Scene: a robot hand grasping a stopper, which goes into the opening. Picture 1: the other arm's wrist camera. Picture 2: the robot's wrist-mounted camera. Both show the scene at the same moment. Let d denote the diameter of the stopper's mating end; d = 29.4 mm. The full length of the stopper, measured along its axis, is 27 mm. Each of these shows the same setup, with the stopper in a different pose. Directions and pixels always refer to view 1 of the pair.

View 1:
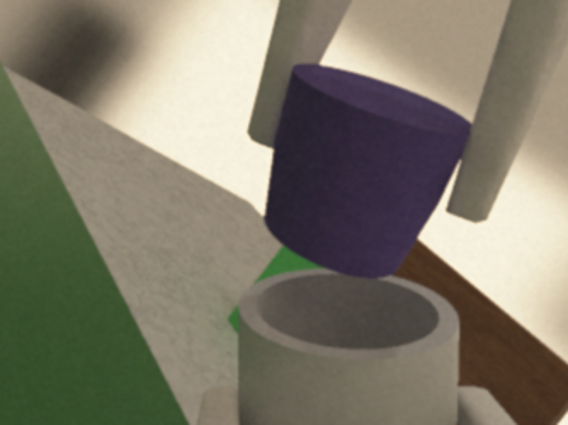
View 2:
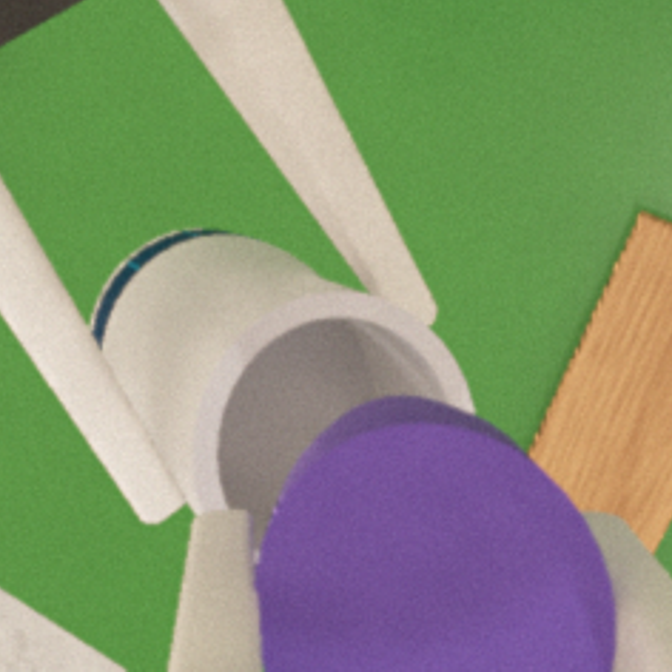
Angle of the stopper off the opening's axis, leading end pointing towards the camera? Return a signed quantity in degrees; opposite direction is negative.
-7
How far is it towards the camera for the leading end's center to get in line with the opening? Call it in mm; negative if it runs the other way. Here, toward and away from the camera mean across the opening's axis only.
+6.1

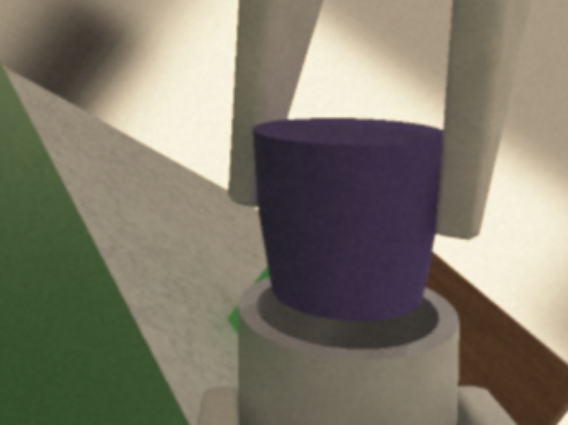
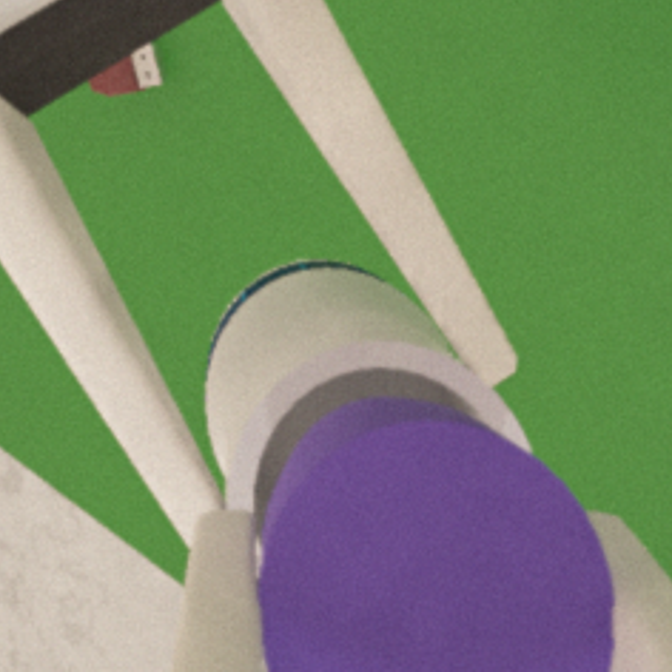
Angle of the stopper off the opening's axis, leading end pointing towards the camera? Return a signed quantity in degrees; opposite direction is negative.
0
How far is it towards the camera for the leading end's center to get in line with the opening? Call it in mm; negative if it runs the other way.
0.0

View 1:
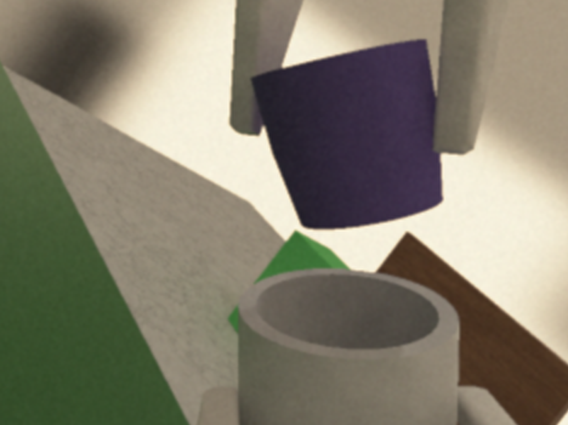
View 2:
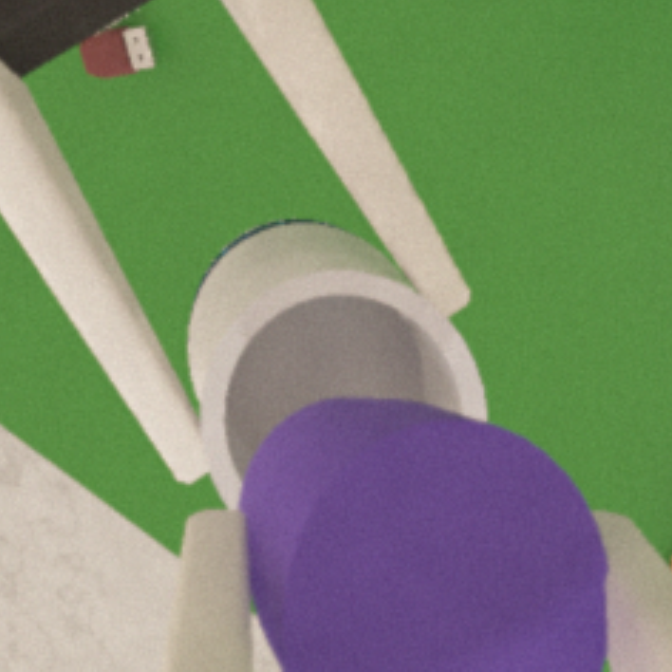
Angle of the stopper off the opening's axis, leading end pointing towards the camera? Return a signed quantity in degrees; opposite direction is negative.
+5
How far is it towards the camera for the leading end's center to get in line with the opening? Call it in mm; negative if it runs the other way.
+5.9
